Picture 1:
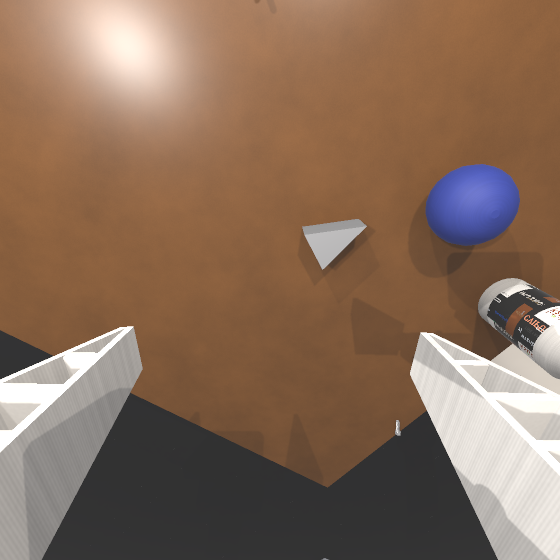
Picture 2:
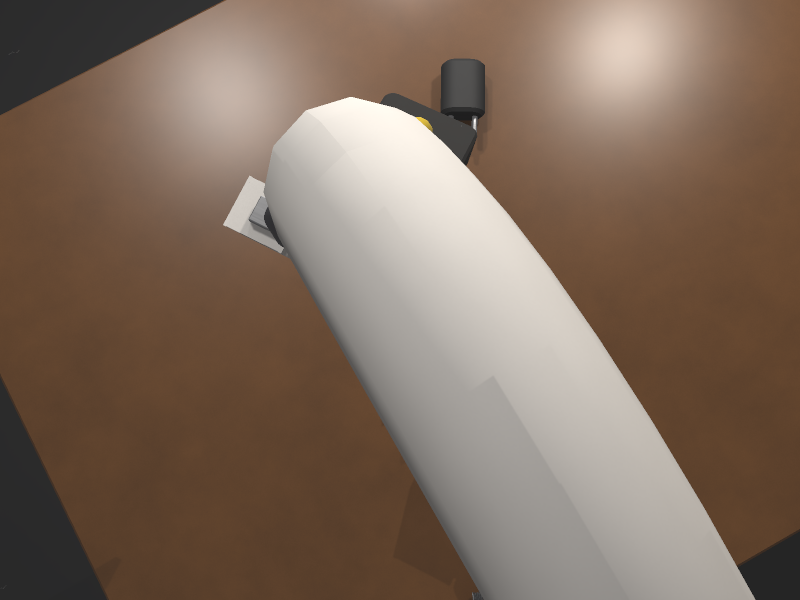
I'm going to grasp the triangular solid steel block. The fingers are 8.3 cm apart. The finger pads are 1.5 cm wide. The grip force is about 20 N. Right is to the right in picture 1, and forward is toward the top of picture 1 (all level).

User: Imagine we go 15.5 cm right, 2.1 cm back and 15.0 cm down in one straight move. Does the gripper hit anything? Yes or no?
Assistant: No
